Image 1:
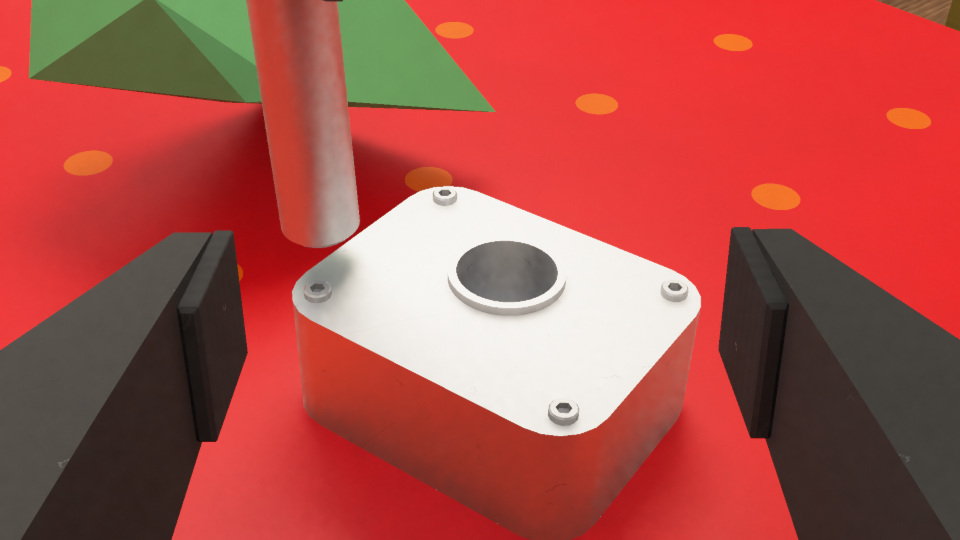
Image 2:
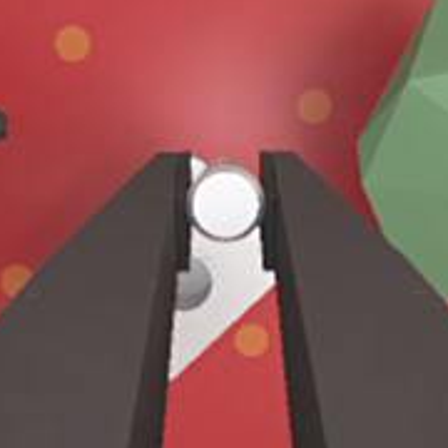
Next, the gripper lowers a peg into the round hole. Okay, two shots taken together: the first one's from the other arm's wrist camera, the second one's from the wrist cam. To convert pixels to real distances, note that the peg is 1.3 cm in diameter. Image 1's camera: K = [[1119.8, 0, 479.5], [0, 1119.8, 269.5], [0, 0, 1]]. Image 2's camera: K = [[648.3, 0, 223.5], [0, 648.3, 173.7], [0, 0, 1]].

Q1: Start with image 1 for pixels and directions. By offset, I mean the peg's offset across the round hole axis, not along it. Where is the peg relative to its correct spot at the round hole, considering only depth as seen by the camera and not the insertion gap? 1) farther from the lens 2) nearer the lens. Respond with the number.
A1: 1
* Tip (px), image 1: [321, 229]
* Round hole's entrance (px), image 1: [507, 270]
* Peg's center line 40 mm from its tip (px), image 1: [292, 4]
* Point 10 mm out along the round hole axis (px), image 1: [509, 220]
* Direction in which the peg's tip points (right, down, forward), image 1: [0.02, 0.79, 0.61]
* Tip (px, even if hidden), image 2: [225, 180]
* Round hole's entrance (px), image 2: [182, 282]
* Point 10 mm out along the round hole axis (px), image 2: [180, 292]
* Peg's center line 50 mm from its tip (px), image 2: [225, 195]
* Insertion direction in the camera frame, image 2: [0.01, -0.09, 1.00]
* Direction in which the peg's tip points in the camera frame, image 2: [0.00, -0.05, 1.00]
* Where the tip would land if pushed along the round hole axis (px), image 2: [225, 179]
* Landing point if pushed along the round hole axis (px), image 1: [322, 245]
